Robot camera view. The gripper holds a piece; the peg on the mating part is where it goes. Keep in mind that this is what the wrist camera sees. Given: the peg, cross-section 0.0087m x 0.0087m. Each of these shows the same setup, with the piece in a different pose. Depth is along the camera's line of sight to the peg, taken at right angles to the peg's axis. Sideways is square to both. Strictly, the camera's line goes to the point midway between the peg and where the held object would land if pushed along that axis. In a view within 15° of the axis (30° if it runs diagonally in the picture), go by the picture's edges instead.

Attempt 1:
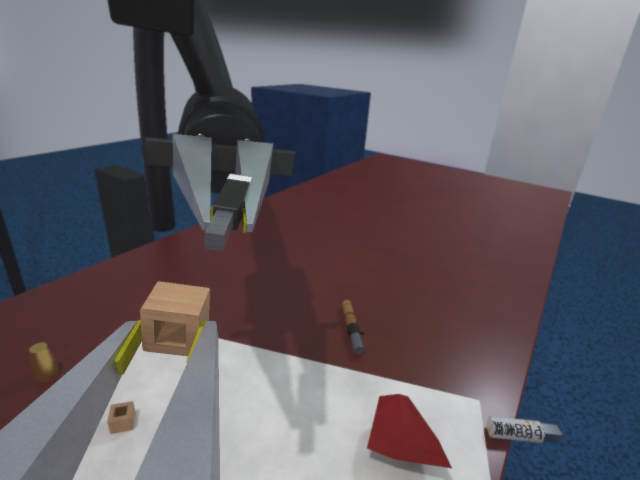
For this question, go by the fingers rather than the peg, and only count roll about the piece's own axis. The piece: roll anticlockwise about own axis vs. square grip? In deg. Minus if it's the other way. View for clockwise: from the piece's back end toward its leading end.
-9

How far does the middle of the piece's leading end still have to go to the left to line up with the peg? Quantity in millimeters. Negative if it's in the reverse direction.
-0.4

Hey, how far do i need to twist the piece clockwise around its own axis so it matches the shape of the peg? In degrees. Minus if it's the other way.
0
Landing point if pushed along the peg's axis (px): (213, 241)

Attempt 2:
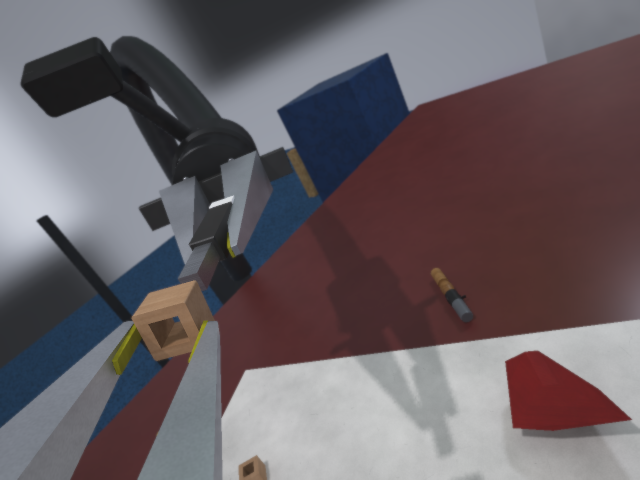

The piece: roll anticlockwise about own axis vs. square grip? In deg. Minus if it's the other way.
16

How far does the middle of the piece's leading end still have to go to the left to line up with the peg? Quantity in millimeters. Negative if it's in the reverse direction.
0.3

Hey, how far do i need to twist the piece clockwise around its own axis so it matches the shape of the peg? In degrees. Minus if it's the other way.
-4
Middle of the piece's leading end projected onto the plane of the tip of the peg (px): (195, 279)
